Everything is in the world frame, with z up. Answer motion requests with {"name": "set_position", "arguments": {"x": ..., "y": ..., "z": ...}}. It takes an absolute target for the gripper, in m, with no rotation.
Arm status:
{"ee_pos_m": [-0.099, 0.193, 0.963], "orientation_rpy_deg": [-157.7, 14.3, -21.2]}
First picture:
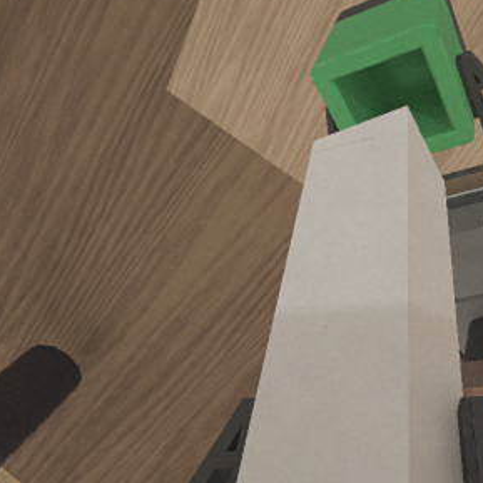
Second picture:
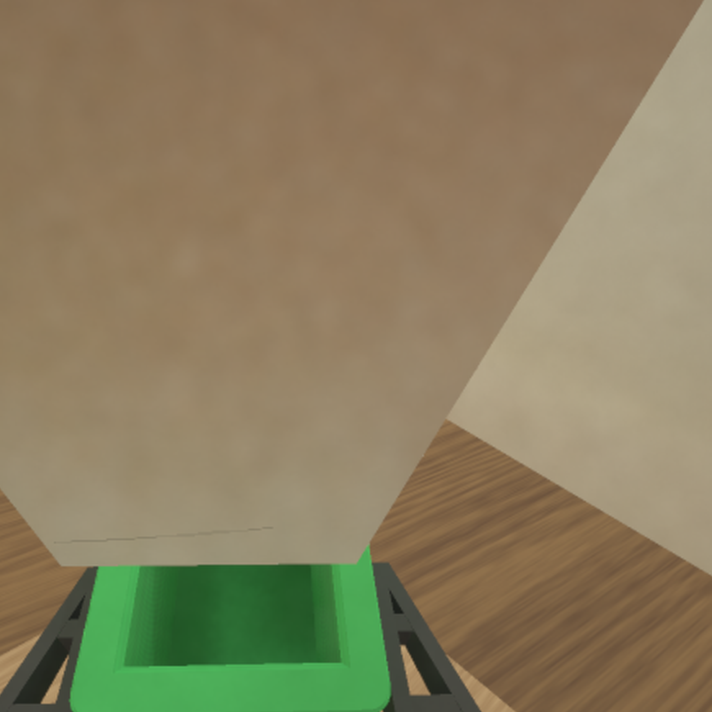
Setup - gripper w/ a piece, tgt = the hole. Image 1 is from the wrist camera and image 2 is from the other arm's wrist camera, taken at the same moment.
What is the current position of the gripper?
[-0.099, 0.193, 0.963]
